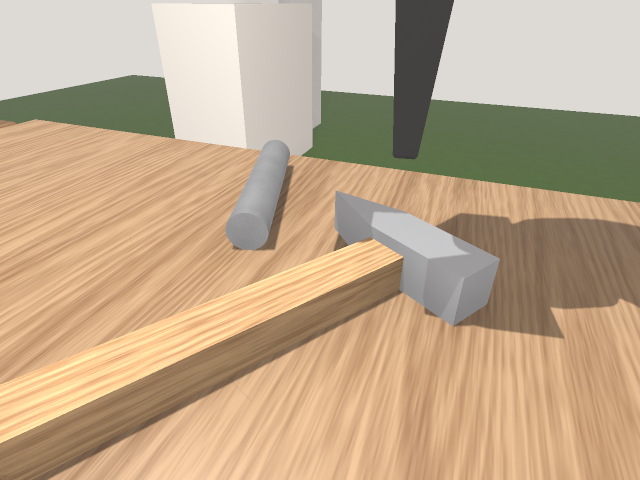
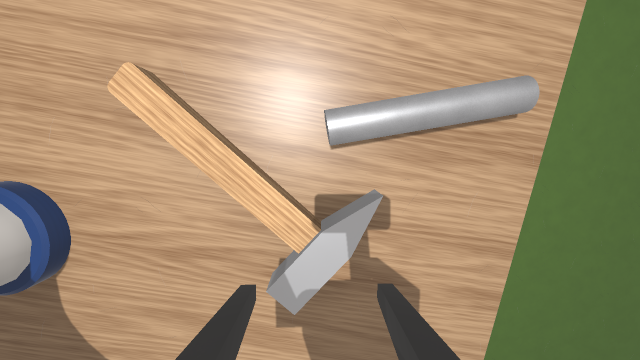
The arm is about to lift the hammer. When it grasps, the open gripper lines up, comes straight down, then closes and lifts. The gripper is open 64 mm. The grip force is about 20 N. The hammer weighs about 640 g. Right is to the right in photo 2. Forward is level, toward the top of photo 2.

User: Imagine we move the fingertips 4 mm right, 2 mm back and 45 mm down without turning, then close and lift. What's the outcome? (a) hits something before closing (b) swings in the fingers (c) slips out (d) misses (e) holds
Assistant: d

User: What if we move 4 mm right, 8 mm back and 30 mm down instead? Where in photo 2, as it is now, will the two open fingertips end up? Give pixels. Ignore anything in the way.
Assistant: [273, 276] and [371, 275]
